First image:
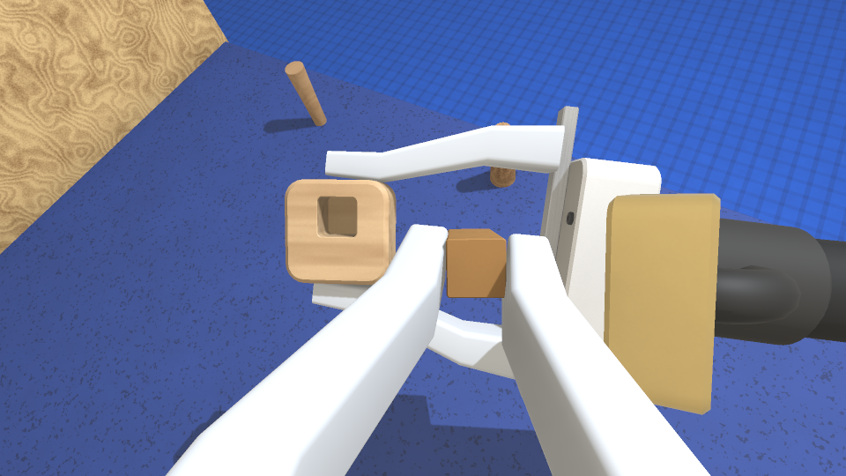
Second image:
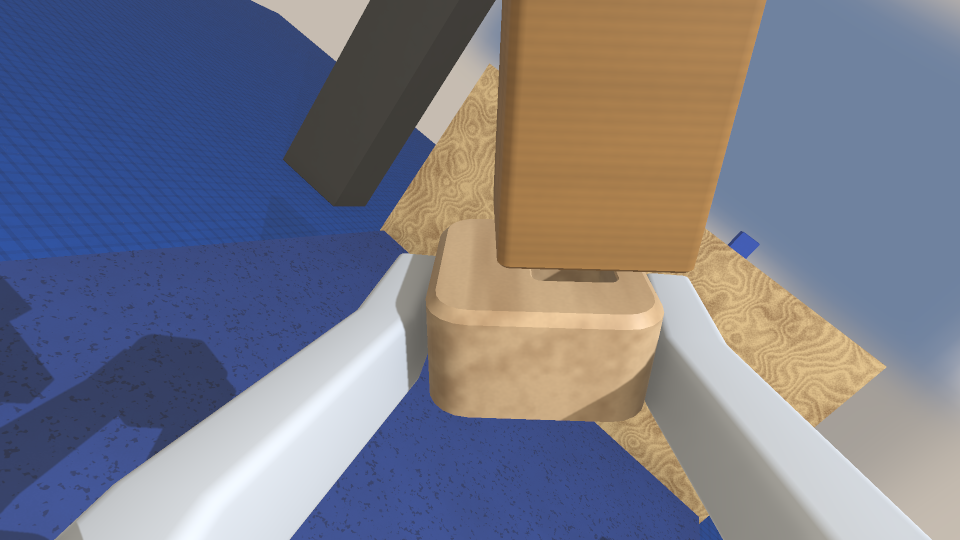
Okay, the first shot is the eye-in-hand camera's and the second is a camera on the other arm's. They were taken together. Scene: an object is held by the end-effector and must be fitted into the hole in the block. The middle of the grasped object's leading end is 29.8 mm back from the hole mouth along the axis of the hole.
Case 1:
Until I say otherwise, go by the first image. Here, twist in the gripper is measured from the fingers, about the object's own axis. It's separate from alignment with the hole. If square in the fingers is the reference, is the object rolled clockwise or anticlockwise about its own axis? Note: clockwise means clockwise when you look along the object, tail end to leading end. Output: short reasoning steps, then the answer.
Across its leading end, its midline runs from (447, 250) to (491, 250)
Square in the fingers, that would run from (448, 248) to (490, 252)
So it's rolled about 6° anticlockwise
Answer: anticlockwise

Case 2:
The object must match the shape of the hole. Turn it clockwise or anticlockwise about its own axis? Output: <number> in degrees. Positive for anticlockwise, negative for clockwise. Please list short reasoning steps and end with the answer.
Across its leading end, its midline runs from (447, 250) to (491, 250)
Matched to the hole, that would run from (447, 249) to (491, 250)
So it's rolled about 2° anticlockwise
Answer: -2

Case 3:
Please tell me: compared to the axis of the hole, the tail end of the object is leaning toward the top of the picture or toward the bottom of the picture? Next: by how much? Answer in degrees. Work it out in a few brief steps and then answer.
Leading end at (469, 250)
30 mm back along its center line: (473, 261)
If it were straight, that would be at (472, 263)
The difference has a component of 1.8 px toward the top of the picture
At about 3.82 px/mm, that's 1.8 / 3.82 = 0.5 mm
Its tail end leans asin(0.5 / 30) = 1° that way, so its leading end points toward the bottom of the picture
Answer: up, 1°

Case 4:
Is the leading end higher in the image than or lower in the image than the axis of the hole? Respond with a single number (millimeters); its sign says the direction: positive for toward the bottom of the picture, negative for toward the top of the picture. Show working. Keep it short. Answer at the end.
Leading end at (469, 250), hole at (336, 217)
Gap along the axis ≈ 29.8 mm
Pushed straight in, it lands at (467, 241)
Its miss has a component of 23.4 px toward the bottom of the picture
Scale that way ≈ 2.53 px/mm
Offset = 23.4 / 2.53 = 9.2 mm
Answer: 9.2
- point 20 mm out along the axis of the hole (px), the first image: (321, 219)
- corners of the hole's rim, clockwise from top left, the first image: (316, 196), (356, 197), (356, 237), (317, 236)
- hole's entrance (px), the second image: (570, 260)
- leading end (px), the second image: (580, 230)
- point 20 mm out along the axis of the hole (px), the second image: (581, 162)
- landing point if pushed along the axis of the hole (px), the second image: (550, 479)

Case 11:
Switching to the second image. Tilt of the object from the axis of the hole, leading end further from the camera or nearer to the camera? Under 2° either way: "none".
none
